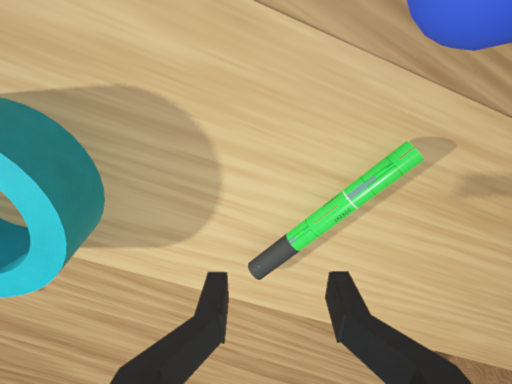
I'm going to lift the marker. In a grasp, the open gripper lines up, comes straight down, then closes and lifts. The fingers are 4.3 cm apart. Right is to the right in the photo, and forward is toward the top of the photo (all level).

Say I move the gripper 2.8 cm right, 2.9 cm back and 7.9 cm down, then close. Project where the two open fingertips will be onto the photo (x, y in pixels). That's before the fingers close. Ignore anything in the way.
(276, 231) and (335, 230)

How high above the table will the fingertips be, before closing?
0.6 cm

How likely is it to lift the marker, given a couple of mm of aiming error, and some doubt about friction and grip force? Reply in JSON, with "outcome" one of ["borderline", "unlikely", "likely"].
{"outcome": "likely"}
